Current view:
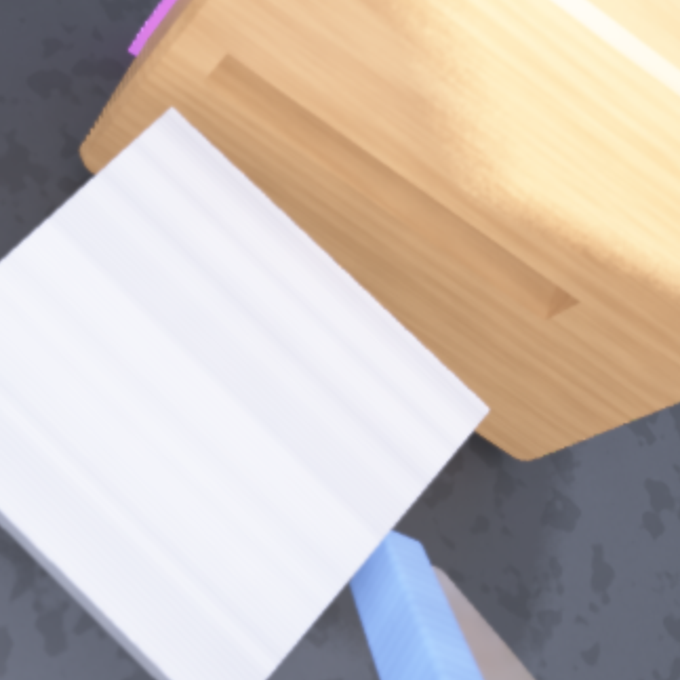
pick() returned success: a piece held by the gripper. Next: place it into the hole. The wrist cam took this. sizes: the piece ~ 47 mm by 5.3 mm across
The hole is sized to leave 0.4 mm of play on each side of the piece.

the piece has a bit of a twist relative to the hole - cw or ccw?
ccw
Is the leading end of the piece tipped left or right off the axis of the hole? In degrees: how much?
17° right
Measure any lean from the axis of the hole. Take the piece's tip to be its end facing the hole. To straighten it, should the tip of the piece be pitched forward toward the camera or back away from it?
The tip should be pitched back away from the camera.
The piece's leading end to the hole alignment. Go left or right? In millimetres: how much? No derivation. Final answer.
3.9 mm right
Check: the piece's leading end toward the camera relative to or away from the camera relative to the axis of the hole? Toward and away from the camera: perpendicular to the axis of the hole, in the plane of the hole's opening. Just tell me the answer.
Away
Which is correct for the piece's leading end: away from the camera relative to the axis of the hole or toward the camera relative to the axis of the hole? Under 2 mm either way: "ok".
Away
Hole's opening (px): (392, 192)
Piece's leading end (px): (321, 264)
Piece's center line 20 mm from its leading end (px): (203, 386)
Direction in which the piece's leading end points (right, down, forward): [0.66, -0.65, 0.37]
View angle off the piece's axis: 61°
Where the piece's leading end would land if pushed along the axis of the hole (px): (348, 204)
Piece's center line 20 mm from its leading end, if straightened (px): (254, 410)
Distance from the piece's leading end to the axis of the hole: 6.3 mm
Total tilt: 18°
